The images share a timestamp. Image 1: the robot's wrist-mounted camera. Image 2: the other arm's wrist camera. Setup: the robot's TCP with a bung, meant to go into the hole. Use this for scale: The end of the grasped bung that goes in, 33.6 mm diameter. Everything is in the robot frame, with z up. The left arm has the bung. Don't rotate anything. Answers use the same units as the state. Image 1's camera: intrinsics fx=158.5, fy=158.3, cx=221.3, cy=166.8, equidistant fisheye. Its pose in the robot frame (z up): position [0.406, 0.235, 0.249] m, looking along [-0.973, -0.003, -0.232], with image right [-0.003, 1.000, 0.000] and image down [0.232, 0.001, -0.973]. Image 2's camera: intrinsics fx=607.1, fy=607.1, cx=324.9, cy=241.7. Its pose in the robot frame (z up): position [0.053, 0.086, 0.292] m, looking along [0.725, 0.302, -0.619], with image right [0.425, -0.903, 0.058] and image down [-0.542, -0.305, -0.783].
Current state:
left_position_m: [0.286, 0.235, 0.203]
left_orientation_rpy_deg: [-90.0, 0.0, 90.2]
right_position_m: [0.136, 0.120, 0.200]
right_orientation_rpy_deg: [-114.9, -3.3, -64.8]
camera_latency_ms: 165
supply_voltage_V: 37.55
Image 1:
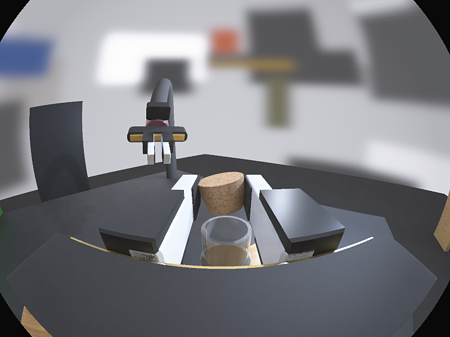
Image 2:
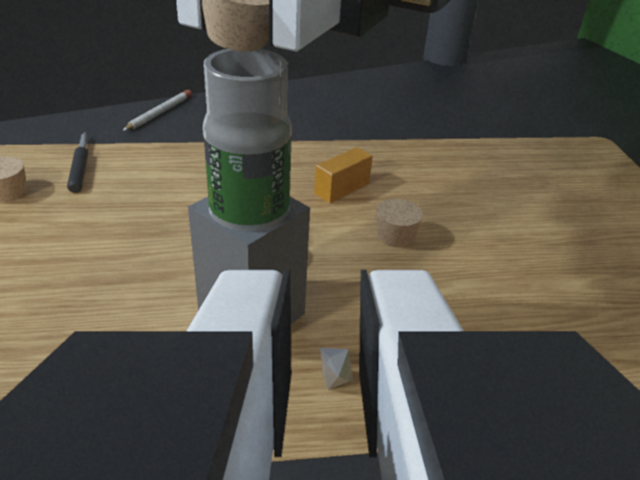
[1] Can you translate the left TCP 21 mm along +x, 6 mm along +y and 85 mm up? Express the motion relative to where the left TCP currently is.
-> [0.021, 0.006, 0.085]

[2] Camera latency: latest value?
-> 165 ms
